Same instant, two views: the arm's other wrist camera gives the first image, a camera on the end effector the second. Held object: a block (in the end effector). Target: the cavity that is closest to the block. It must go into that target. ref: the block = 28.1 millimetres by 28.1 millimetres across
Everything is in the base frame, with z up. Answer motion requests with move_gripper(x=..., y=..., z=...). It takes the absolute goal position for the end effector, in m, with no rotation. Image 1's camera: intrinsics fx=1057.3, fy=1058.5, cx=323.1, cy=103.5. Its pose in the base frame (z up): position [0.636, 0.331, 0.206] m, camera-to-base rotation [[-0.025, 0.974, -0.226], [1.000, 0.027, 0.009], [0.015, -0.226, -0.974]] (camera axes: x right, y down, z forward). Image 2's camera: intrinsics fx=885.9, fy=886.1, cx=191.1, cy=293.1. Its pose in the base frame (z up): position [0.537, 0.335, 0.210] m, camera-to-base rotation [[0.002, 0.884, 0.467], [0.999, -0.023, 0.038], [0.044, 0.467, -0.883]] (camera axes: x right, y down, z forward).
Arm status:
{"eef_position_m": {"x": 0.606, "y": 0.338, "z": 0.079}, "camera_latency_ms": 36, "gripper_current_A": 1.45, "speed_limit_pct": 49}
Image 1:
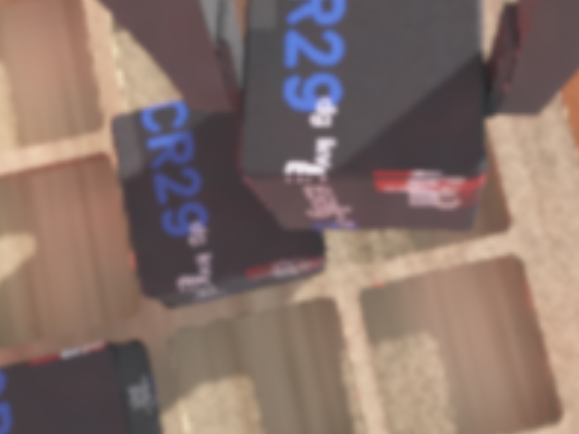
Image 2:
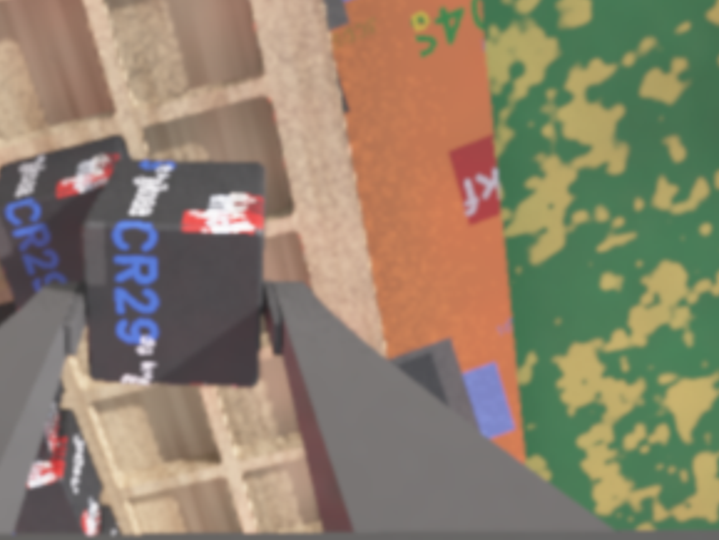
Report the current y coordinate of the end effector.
0.338
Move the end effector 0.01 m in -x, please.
move_gripper(x=0.596, y=0.338, z=0.079)
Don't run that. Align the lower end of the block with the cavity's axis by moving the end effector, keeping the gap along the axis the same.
move_gripper(x=0.605, y=0.346, z=0.079)
